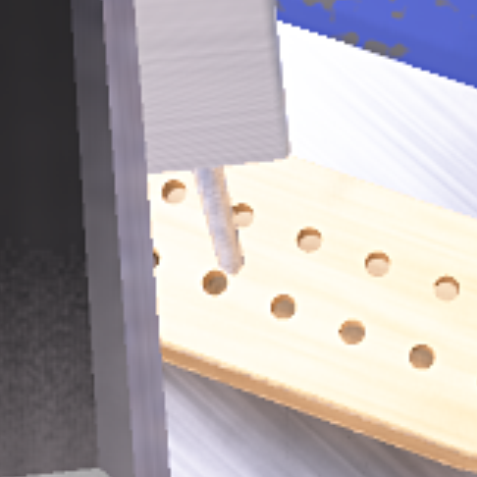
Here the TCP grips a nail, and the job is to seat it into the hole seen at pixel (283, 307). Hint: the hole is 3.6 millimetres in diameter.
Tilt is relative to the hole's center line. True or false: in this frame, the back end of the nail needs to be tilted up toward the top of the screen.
False

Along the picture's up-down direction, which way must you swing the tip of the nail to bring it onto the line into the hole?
Upward

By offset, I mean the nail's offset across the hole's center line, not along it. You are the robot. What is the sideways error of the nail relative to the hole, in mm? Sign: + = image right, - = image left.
-4 mm

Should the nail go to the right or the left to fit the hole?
It should go to the right.
